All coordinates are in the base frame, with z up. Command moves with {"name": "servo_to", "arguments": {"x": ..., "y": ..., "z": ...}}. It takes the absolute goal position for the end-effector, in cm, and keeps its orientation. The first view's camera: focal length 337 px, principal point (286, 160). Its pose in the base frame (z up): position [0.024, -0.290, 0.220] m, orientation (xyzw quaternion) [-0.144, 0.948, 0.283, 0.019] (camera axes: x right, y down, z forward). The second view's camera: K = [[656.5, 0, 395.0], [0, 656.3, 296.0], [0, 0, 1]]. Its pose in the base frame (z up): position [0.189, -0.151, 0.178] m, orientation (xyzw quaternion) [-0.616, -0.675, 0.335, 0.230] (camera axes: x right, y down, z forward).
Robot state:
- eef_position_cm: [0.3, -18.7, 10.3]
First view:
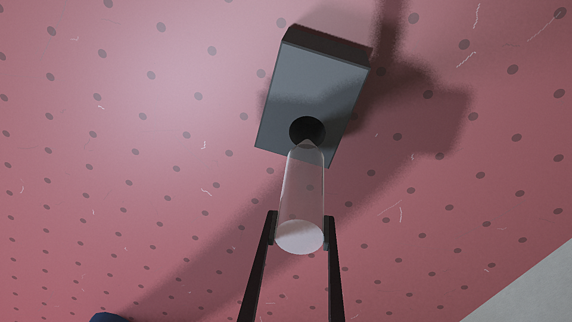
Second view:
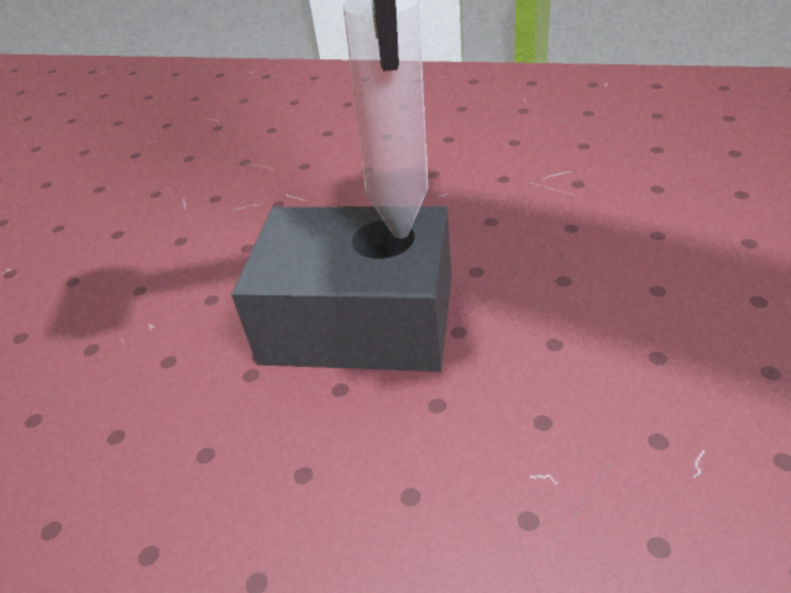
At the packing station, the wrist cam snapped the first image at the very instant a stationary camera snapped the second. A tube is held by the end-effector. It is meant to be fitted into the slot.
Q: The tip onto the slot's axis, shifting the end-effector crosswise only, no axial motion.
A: {"name": "servo_to", "arguments": {"x": 0.5, "y": -19.3, "z": 10.3}}
